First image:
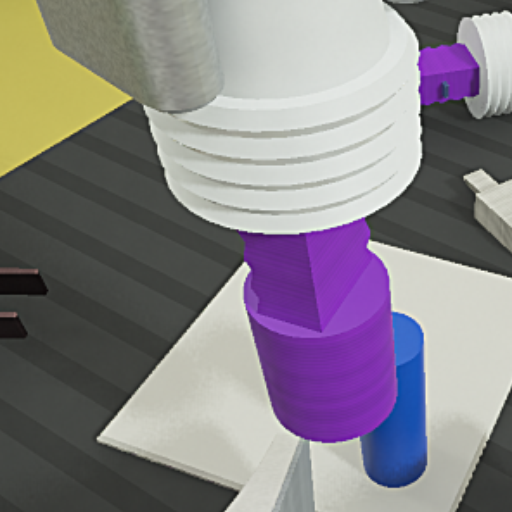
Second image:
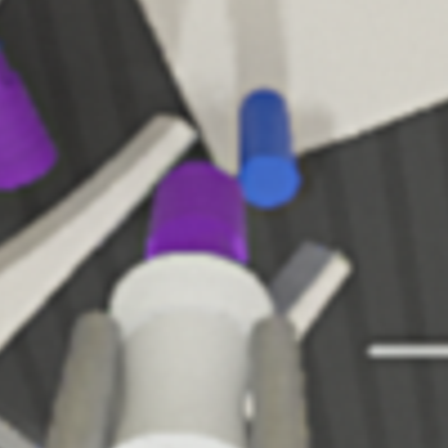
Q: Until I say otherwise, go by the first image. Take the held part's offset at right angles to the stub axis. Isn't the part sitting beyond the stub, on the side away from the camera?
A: No
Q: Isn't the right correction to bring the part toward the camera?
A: No
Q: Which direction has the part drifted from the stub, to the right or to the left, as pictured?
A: It has drifted to the left.
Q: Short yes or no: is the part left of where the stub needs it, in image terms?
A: Yes
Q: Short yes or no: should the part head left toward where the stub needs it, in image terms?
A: No
